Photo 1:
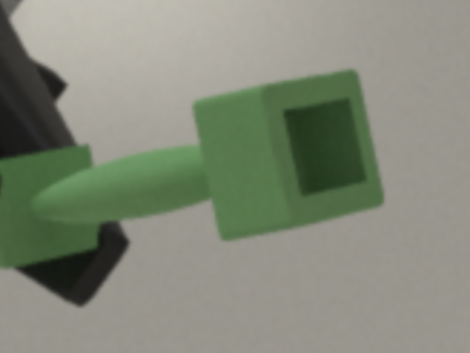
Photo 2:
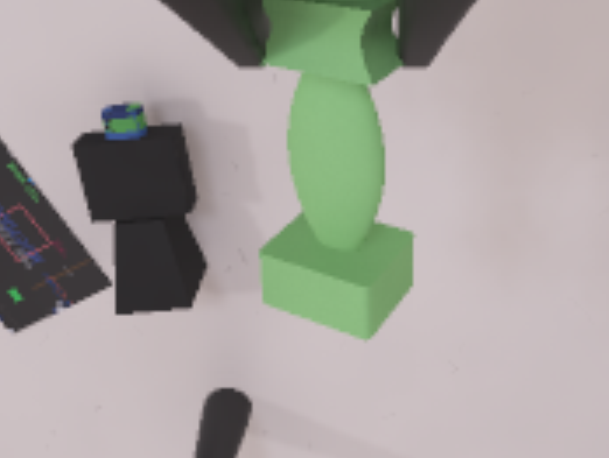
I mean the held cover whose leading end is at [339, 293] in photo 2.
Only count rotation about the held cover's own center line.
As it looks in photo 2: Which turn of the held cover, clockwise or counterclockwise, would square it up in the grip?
Counterclockwise

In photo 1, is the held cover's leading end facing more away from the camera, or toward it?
Toward
